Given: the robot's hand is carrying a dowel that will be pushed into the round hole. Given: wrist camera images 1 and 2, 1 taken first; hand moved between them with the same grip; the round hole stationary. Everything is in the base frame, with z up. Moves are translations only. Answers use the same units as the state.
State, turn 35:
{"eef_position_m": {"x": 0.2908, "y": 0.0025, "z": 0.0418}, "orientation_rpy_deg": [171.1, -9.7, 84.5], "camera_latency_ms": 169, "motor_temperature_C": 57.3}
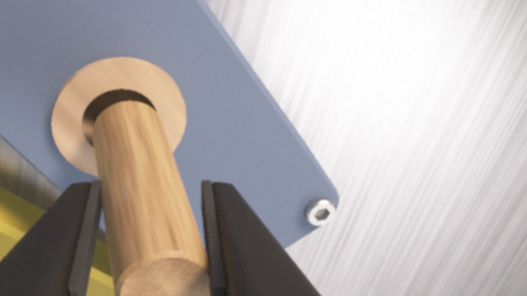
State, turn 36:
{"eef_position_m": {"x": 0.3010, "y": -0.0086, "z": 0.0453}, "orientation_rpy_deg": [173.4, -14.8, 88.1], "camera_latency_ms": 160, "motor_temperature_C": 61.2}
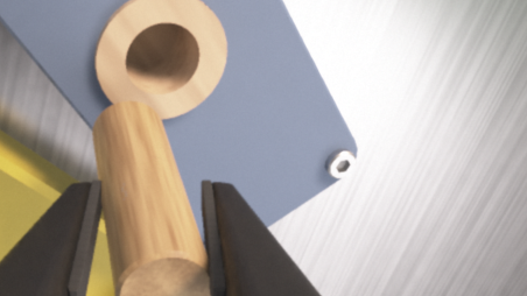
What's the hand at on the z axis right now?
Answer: 0.0453 m
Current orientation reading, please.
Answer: [173.4, -14.8, 88.1]
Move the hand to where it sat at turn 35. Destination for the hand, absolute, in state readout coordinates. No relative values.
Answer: {"x": 0.2908, "y": 0.0025, "z": 0.0418}
